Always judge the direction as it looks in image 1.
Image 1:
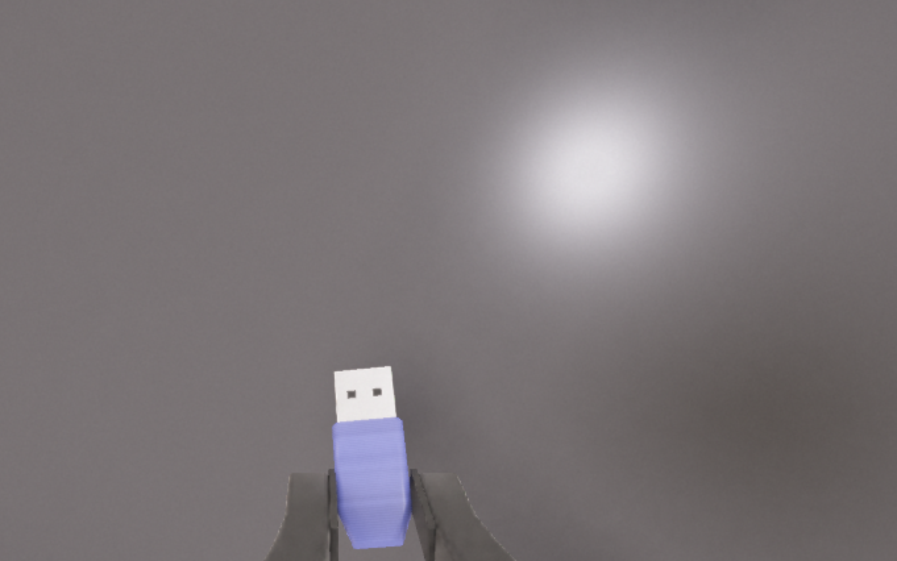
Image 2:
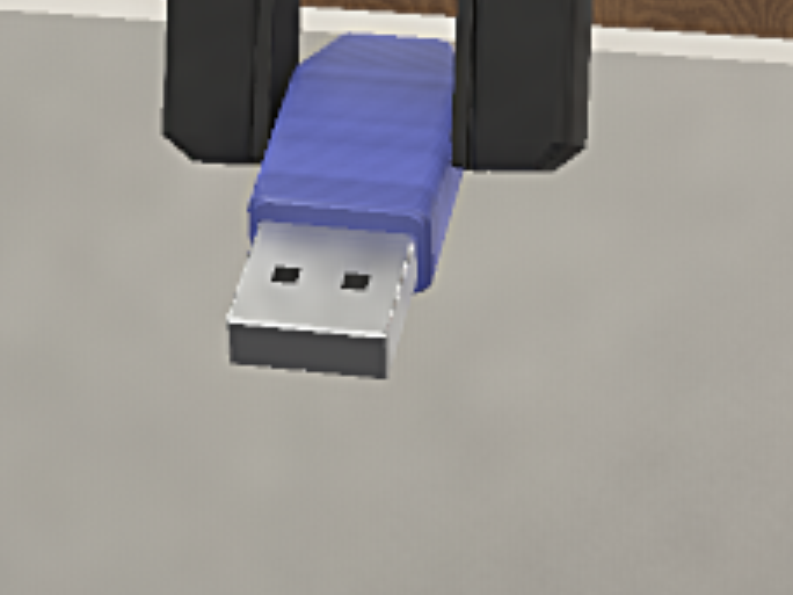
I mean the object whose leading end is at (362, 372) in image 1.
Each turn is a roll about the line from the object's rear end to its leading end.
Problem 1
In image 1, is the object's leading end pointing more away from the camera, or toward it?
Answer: Away
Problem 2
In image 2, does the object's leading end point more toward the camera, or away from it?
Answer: Toward
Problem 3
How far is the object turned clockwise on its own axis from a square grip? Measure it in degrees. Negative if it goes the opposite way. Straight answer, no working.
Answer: -6.7
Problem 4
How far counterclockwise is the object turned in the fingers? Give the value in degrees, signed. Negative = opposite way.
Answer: 6.7
